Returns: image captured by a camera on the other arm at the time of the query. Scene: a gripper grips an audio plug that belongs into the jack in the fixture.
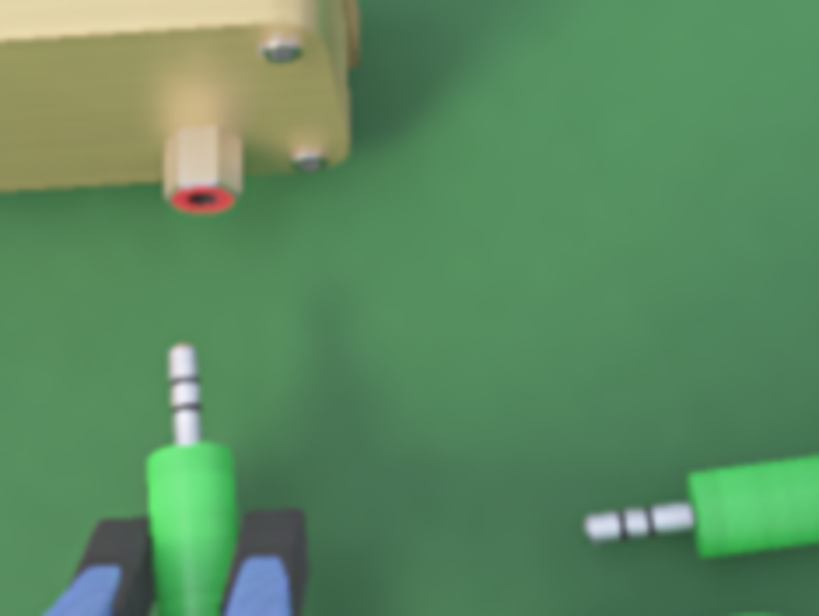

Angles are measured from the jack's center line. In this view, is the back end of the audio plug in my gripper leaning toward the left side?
No
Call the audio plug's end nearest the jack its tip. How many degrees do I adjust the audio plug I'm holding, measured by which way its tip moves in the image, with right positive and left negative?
5°
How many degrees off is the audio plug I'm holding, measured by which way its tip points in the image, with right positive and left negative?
-5°
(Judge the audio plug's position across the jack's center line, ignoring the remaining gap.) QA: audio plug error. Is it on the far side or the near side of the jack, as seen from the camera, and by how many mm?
Near side, 2 mm
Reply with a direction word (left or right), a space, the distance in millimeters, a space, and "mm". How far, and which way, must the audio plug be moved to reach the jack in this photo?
right 2 mm
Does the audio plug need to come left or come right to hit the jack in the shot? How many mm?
Right, 2 mm
